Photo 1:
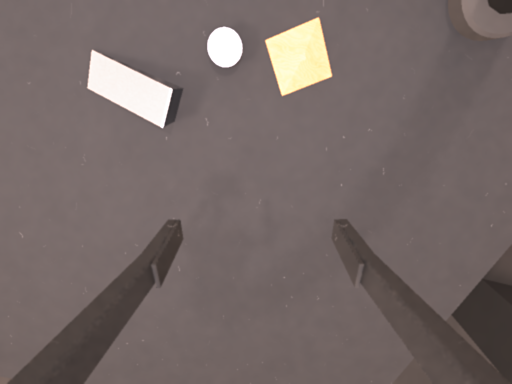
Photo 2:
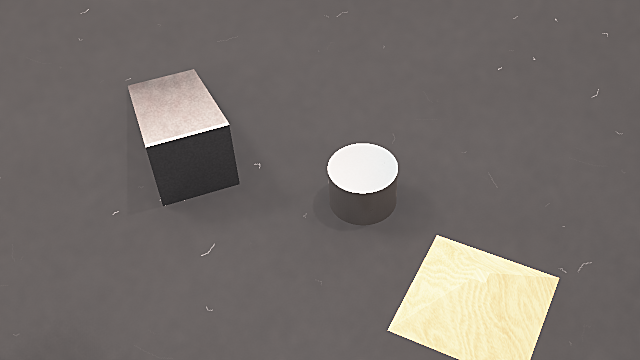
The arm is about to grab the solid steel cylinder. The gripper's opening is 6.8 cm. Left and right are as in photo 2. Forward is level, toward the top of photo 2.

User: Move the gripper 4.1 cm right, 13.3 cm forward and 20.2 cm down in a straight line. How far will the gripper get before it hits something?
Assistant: About 21.1 cm
